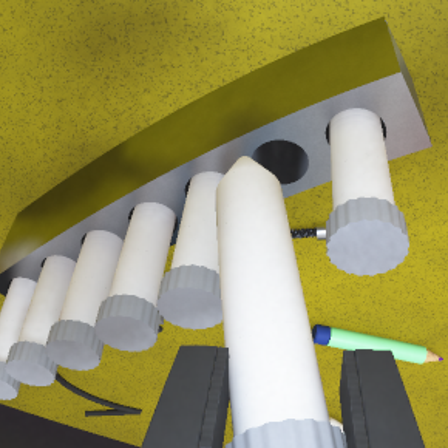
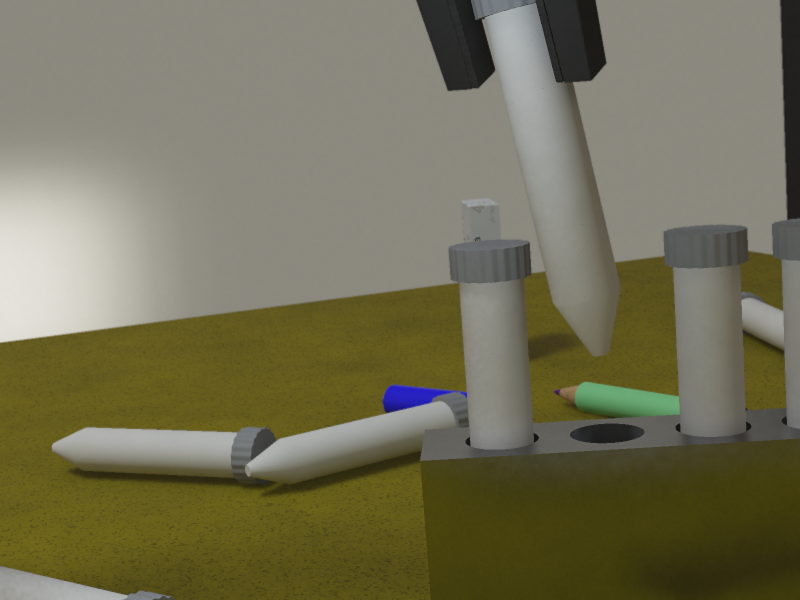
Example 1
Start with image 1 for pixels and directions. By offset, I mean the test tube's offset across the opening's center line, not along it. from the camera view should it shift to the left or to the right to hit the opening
to the right

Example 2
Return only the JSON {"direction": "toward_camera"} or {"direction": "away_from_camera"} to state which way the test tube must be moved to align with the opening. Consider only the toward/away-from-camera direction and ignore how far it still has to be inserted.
{"direction": "away_from_camera"}

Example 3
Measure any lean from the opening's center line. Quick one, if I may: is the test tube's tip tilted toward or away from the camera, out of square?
Away

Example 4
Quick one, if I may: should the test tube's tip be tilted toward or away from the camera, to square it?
Toward

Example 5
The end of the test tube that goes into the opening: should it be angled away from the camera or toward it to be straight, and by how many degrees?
Toward the camera, 5.1°

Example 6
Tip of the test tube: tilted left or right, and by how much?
Left by 8.5°
